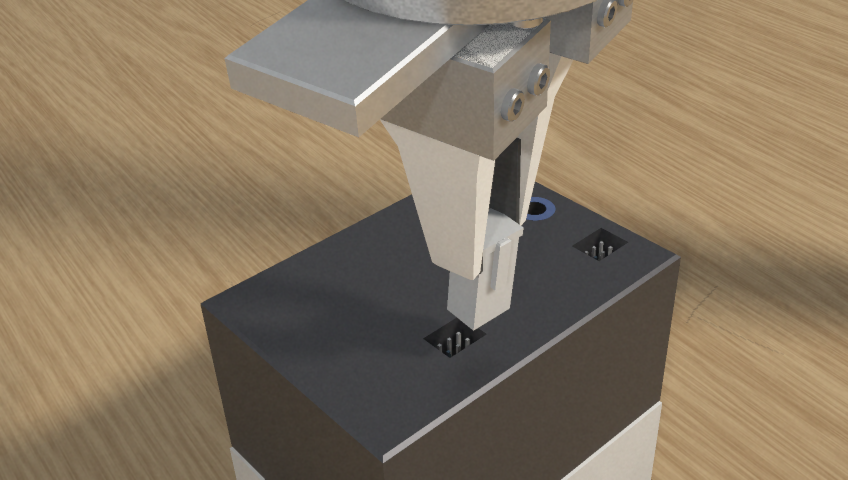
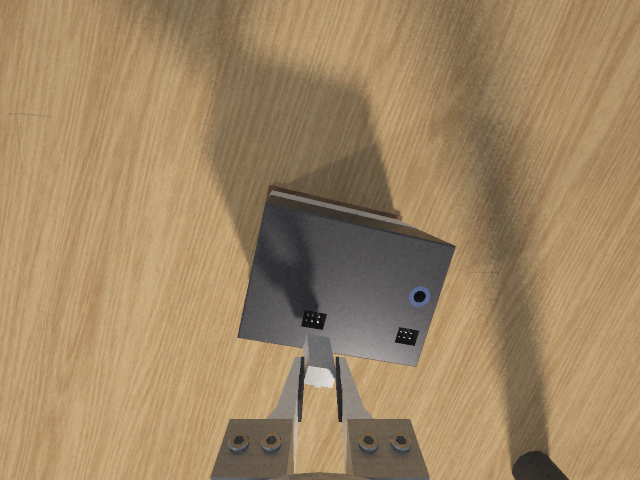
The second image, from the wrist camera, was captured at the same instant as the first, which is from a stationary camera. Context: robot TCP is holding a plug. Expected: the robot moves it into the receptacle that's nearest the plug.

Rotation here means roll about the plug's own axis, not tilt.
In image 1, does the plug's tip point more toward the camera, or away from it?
away

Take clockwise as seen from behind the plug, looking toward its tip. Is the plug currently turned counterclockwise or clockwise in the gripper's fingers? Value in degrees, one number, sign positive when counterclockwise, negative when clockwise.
-15

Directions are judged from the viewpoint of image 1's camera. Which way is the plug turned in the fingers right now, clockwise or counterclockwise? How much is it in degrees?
clockwise, 15°

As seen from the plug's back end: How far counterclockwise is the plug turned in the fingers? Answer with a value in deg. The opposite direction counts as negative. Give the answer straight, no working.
-15
